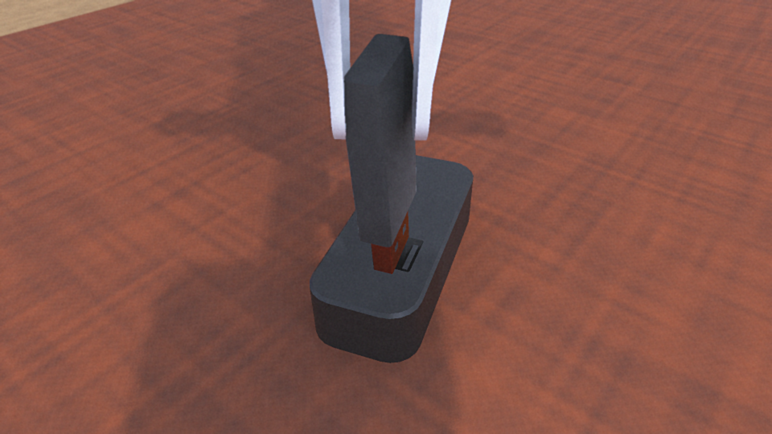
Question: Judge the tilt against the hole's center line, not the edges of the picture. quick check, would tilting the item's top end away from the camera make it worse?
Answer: no
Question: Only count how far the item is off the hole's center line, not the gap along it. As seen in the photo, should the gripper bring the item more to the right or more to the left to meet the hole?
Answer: It should bring it more to the right.
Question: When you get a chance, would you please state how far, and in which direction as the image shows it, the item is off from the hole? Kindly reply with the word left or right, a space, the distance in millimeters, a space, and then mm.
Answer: left 4 mm
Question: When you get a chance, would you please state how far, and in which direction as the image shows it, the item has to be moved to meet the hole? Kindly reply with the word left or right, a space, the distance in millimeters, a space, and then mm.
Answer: right 4 mm
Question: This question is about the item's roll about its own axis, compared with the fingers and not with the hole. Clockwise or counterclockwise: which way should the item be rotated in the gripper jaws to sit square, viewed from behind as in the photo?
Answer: Counterclockwise
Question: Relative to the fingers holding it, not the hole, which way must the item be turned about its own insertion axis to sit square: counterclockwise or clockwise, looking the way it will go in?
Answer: Counterclockwise
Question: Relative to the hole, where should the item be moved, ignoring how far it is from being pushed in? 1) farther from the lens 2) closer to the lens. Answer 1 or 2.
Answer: 1
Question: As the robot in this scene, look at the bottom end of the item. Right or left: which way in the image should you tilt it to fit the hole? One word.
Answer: left
